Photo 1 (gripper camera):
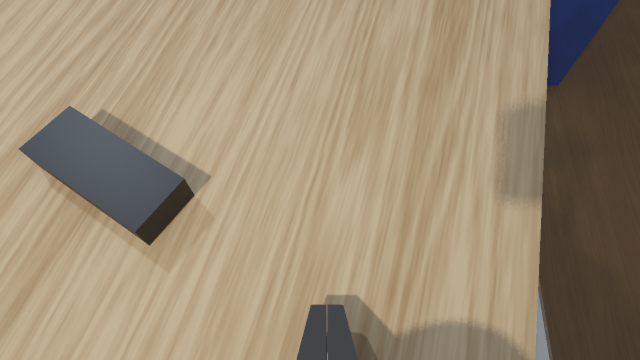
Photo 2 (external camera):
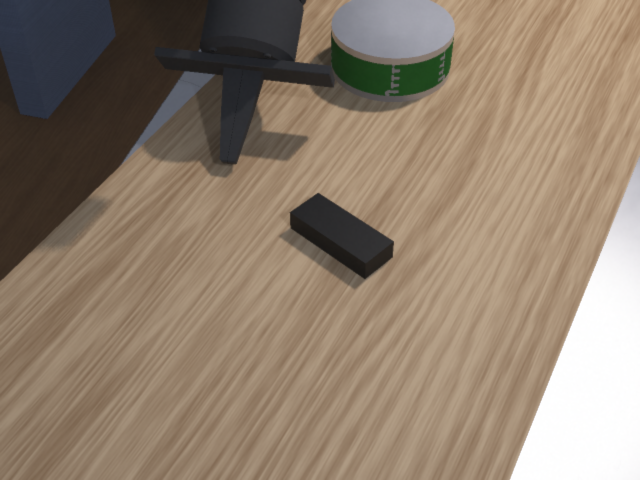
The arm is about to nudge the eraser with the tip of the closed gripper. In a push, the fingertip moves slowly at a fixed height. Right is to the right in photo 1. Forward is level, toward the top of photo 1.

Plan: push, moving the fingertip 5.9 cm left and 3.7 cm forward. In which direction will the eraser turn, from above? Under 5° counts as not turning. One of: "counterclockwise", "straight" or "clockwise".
straight
